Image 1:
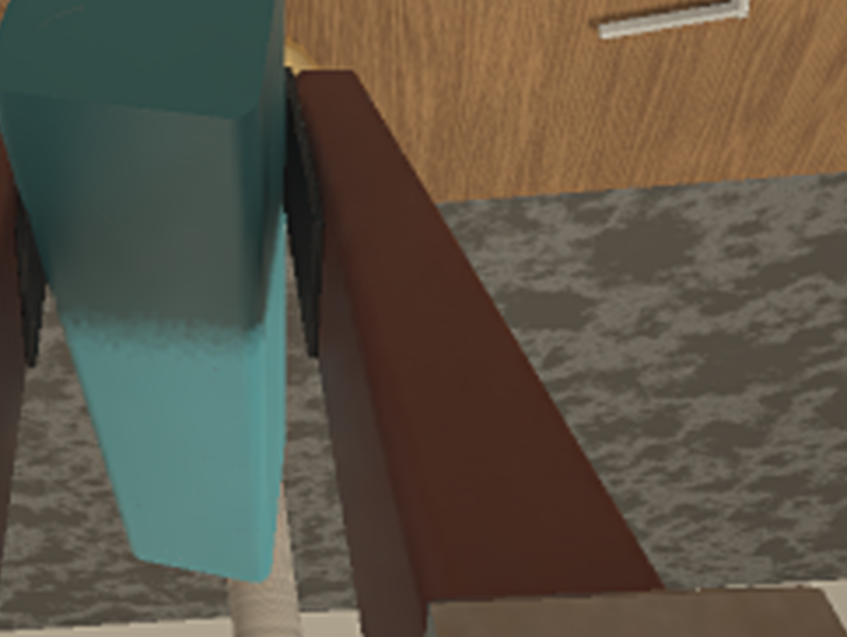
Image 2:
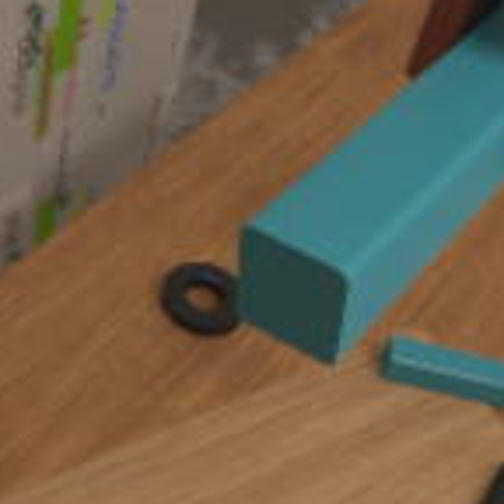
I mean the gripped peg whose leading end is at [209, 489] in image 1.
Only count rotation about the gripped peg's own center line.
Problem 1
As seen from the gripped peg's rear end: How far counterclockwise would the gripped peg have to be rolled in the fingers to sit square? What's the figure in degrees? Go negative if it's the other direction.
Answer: 12
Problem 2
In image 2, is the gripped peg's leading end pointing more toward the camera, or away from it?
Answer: Toward
